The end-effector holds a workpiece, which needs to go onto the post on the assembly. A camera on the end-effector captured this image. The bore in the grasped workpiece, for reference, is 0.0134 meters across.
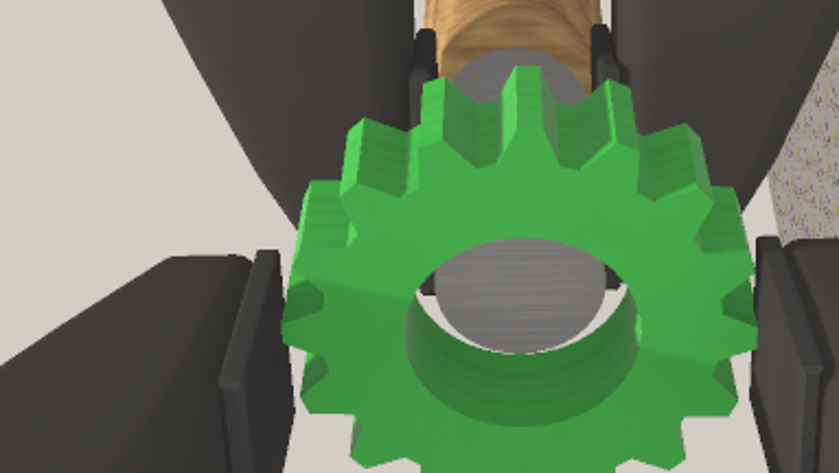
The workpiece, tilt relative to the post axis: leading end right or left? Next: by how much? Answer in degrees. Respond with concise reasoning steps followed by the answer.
Leading end at (520, 265)
10 mm back along its center line: (523, 369)
If it were straight, that would be at (523, 369)
The difference has a component of 0.0 px left
At about 18.2 px/mm, that's 0.0 / 18.2 = 0.0 mm
Its back end leans asin(0.0 / 10) = 0° that way
Final answer: 0°

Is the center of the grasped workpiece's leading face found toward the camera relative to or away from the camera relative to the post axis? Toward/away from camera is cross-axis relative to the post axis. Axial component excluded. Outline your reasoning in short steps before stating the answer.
Leading end at (520, 265), post at (520, 285)
Gap along the axis ≈ 0.2 mm
Pushed straight on, it lands at (520, 264)
Its miss has a component of 21.1 px toward the camera
Scale that way ≈ 13.56 px/mm
Offset = 21.1 / 13.56 = 1.6 mm
Final answer: Toward

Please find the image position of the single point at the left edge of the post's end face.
(434, 287)

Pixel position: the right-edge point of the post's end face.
(605, 282)

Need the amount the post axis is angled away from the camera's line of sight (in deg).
35°

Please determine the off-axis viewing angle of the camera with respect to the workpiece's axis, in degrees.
35°
